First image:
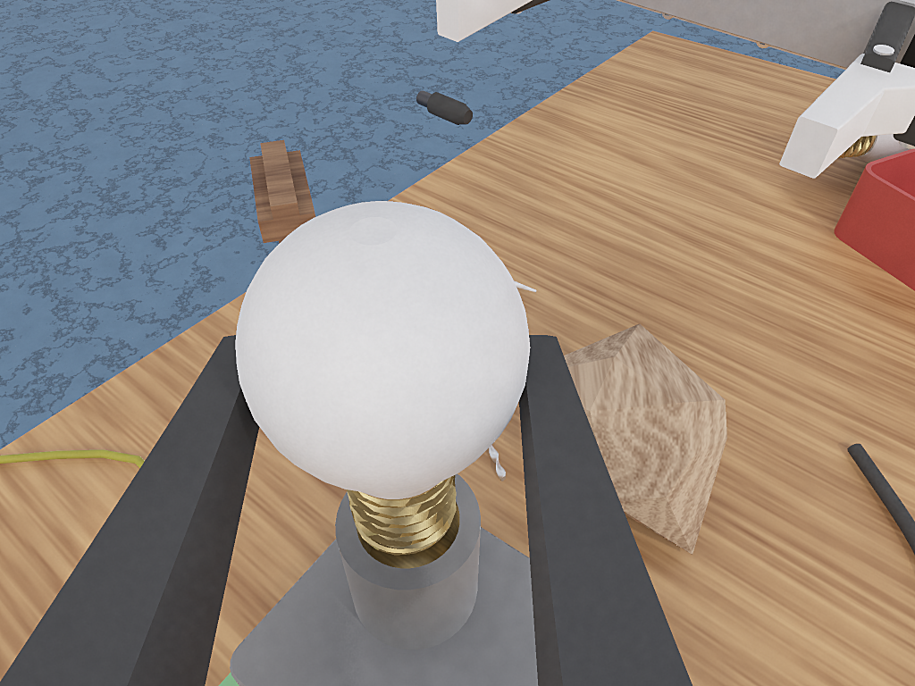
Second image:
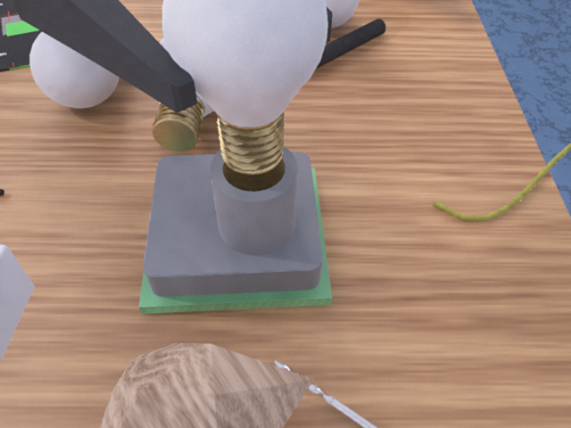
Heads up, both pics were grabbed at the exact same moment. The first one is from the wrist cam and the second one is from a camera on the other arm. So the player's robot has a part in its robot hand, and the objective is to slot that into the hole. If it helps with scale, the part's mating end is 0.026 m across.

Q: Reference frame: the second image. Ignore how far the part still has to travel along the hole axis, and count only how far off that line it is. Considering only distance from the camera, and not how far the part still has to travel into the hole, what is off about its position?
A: It is too far from the camera
